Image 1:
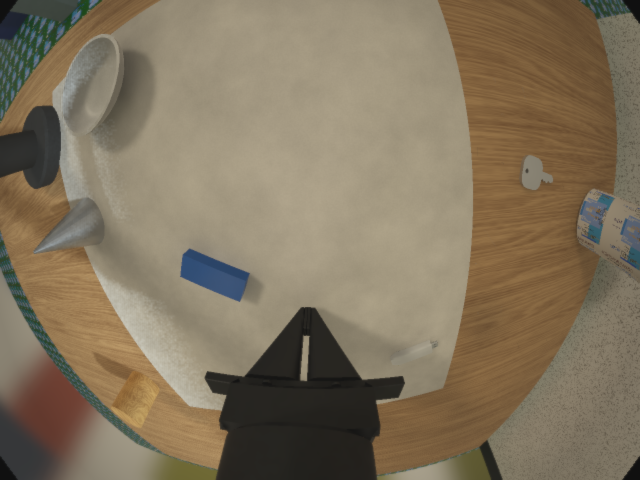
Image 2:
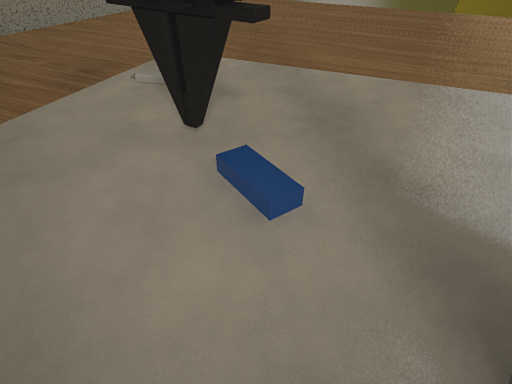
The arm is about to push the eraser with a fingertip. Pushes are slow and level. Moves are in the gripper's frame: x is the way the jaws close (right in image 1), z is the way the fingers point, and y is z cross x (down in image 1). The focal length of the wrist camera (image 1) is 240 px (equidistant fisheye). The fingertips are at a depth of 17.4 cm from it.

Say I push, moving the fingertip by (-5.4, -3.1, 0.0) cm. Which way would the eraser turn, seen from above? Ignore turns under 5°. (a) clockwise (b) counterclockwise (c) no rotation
b

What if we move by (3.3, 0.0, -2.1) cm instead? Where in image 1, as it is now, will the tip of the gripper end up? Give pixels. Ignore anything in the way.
(355, 329)

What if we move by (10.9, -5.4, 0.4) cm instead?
(455, 240)
